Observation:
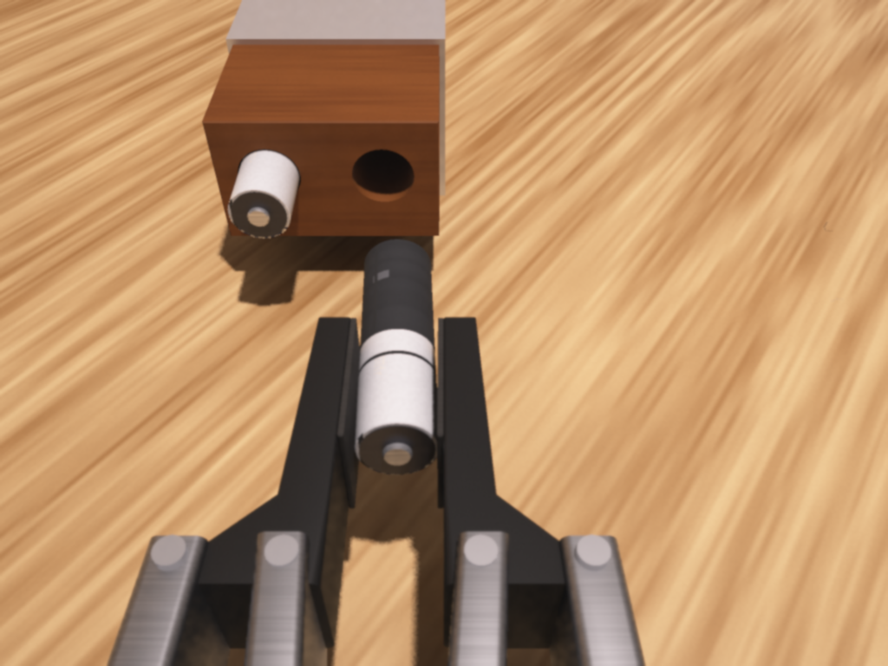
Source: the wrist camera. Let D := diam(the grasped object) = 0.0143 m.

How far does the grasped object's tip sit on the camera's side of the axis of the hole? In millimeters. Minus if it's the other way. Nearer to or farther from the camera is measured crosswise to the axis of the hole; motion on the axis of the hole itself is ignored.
1
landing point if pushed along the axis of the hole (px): [403, 174]
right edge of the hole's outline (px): [414, 179]
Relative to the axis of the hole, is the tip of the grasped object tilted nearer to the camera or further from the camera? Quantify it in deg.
3° further
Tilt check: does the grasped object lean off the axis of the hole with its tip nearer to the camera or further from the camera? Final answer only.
further
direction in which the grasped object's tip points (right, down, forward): [-0.04, -0.69, 0.73]
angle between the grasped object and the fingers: 4°
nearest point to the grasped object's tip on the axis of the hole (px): [374, 267]
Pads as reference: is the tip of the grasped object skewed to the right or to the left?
left
